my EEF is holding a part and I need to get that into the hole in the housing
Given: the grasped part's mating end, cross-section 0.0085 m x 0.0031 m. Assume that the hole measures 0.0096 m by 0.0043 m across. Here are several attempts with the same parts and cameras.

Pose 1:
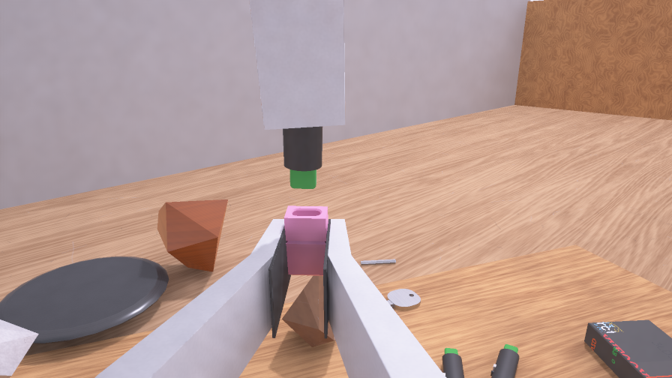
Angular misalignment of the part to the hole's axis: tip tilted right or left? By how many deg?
left, 2 deg

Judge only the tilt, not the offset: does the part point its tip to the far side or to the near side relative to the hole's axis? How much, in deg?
far side, 5 deg

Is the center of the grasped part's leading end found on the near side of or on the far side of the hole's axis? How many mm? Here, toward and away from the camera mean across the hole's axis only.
near side, 1 mm

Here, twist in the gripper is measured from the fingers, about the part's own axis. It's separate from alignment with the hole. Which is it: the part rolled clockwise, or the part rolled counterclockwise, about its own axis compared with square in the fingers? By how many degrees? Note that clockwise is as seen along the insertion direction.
clockwise, 7 deg

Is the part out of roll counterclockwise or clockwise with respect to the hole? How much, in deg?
counterclockwise, 3 deg
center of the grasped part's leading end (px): (303, 186)
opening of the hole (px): (306, 212)
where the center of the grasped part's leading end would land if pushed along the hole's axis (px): (304, 214)

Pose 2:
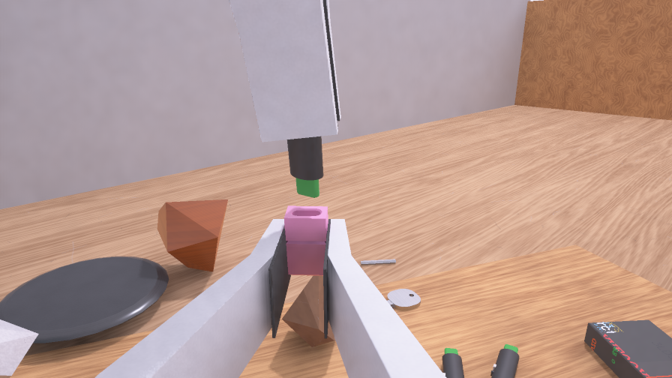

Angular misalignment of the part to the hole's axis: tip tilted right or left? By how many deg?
right, 1 deg

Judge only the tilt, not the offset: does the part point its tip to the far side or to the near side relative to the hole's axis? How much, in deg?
far side, 5 deg

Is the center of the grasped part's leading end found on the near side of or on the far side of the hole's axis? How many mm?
far side, 4 mm

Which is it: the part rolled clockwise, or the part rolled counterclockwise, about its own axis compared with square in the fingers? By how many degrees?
clockwise, 24 deg

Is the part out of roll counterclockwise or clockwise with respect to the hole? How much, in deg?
clockwise, 24 deg
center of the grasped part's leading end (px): (308, 193)
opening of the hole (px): (306, 212)
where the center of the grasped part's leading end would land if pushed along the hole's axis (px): (308, 205)

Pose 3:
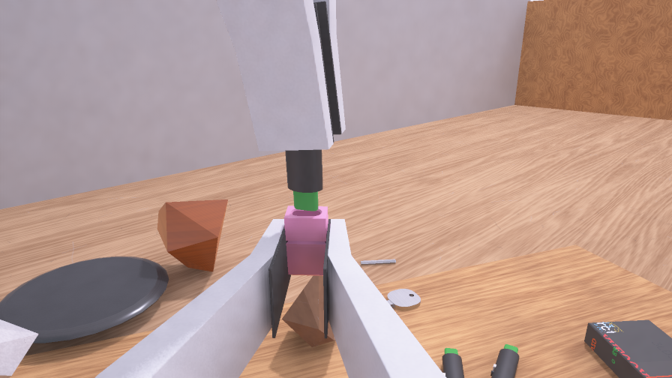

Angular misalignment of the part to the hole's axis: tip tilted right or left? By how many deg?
0 deg

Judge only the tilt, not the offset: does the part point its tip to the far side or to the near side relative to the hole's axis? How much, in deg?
0 deg

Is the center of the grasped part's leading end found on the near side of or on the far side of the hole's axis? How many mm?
0 mm

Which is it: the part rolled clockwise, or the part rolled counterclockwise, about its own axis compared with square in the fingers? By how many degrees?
0 deg

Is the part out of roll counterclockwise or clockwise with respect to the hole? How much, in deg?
clockwise, 12 deg
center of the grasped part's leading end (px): (306, 208)
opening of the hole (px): (306, 212)
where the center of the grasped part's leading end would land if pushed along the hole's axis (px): (306, 211)

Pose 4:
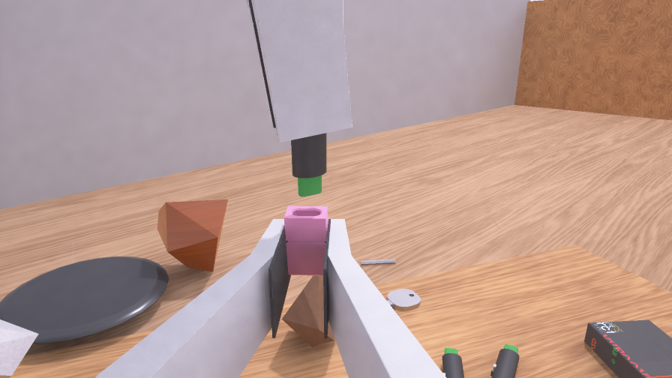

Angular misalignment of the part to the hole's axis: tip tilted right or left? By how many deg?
left, 1 deg

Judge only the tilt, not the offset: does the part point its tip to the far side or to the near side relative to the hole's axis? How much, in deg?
far side, 1 deg

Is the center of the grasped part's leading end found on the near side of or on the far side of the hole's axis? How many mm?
far side, 4 mm

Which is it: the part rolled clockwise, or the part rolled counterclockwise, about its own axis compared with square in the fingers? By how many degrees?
counterclockwise, 11 deg

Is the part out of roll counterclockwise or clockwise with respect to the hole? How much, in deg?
counterclockwise, 30 deg
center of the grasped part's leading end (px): (310, 193)
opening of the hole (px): (306, 212)
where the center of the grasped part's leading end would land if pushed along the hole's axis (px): (310, 206)

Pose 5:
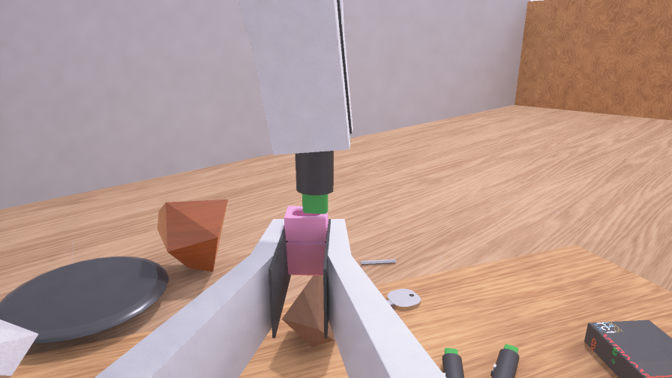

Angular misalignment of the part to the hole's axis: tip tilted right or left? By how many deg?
left, 1 deg

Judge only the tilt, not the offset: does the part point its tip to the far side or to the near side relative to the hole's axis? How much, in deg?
near side, 1 deg

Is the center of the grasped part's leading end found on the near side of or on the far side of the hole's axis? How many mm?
near side, 3 mm

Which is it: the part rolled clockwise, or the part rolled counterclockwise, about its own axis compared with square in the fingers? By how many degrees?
0 deg

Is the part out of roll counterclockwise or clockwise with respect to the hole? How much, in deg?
clockwise, 1 deg
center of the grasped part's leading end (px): (315, 211)
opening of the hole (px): (306, 212)
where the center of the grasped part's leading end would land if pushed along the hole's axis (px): (315, 216)

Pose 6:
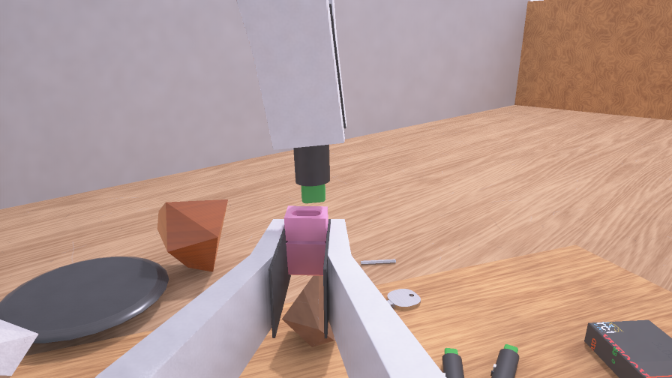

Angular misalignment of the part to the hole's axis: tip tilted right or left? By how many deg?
0 deg

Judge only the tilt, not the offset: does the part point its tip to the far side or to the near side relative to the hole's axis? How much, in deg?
far side, 1 deg

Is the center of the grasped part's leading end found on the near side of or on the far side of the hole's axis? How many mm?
far side, 8 mm

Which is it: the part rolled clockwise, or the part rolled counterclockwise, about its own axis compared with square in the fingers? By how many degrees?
counterclockwise, 12 deg

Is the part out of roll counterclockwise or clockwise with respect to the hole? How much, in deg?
counterclockwise, 12 deg
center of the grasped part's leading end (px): (313, 200)
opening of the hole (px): (306, 212)
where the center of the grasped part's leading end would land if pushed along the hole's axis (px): (313, 201)

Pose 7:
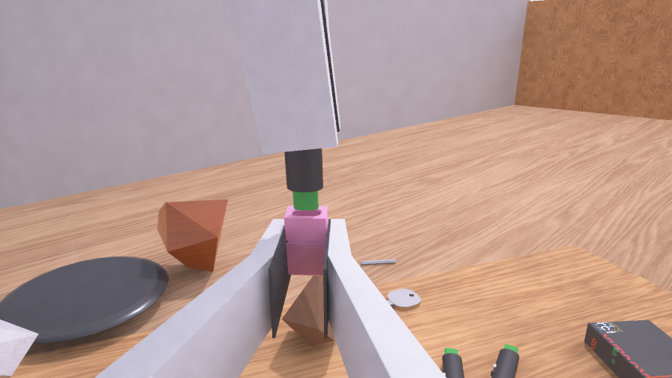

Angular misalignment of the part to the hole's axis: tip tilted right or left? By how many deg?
0 deg

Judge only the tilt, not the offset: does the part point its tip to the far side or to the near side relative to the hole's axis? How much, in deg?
0 deg

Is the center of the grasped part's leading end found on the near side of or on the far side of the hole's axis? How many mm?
0 mm

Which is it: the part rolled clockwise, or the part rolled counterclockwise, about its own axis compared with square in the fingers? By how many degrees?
0 deg

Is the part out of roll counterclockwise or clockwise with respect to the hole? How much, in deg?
0 deg
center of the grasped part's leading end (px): (306, 208)
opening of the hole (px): (306, 212)
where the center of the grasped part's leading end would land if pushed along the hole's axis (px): (306, 212)

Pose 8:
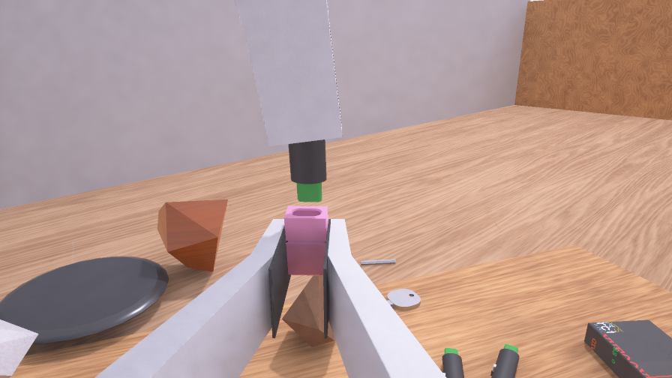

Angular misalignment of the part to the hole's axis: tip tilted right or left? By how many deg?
0 deg

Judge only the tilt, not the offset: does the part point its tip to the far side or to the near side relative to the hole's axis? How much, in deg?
0 deg

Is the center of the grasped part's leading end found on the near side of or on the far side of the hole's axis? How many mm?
far side, 3 mm

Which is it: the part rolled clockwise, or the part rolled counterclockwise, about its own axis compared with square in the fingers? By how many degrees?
clockwise, 6 deg

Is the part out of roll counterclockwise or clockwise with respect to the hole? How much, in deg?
clockwise, 1 deg
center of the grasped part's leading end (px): (309, 200)
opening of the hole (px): (306, 212)
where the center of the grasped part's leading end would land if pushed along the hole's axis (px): (310, 207)
